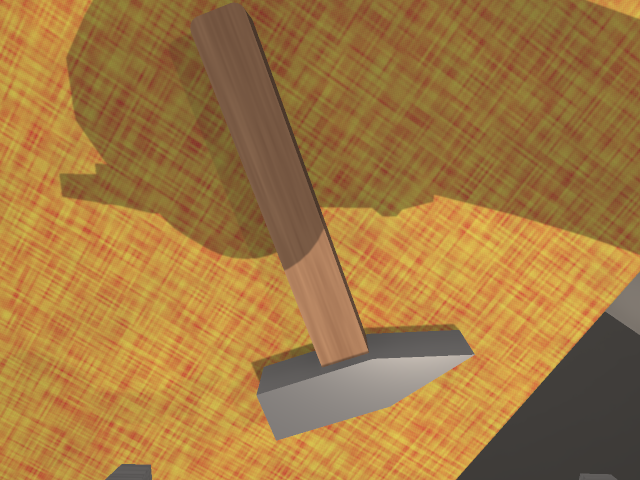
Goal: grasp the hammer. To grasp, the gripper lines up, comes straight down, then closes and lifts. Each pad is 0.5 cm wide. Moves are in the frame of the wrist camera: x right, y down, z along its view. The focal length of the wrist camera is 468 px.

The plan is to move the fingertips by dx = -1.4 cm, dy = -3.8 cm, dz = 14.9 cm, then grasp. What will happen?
It swings in the fingers, since they grip too far from its center of mass.

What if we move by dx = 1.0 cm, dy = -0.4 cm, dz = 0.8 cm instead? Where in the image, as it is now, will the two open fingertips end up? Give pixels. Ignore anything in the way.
(200, 442) and (600, 450)

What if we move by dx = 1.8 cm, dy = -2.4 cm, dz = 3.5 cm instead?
(246, 343) and (574, 349)

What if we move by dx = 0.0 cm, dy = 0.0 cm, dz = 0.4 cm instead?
(156, 464) and (570, 473)

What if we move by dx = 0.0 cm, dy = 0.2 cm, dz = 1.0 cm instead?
(164, 460) and (557, 468)

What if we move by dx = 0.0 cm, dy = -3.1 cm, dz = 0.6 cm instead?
(160, 342) and (565, 349)

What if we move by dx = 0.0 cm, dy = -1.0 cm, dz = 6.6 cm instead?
(212, 363) and (484, 368)

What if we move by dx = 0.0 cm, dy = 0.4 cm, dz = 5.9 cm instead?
(207, 404) and (489, 410)

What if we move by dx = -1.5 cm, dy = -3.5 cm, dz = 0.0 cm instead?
(92, 329) and (518, 336)
